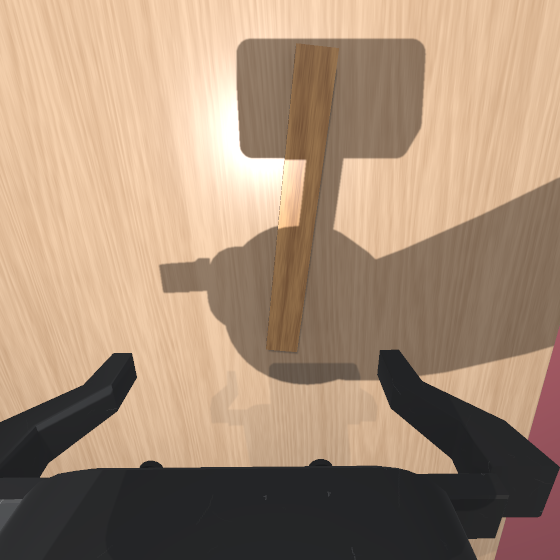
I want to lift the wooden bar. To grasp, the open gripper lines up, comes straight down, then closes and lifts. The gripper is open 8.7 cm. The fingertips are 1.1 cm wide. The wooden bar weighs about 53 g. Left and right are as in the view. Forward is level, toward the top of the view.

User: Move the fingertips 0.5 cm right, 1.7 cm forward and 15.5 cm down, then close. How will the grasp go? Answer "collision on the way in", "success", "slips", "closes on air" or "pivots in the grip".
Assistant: success

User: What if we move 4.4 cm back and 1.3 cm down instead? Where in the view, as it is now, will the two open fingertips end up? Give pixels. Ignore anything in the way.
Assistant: [161, 431] and [360, 429]

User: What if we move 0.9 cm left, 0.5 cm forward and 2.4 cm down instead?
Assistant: [132, 319] and [342, 316]

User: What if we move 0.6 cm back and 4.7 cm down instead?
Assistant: [173, 318] and [352, 315]

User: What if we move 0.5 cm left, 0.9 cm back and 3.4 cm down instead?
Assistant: [153, 336] and [345, 334]
